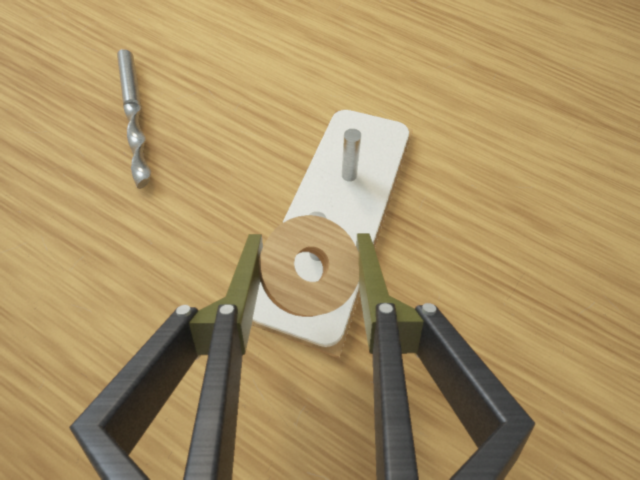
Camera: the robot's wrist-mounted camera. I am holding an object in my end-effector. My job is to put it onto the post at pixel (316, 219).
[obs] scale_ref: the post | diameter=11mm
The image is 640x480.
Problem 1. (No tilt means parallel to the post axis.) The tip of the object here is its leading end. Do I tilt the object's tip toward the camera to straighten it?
Yes.
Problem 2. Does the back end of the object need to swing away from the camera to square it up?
Yes
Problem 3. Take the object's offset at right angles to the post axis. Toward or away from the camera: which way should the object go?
Away from the camera
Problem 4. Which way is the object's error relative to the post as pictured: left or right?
Left
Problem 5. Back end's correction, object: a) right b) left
b
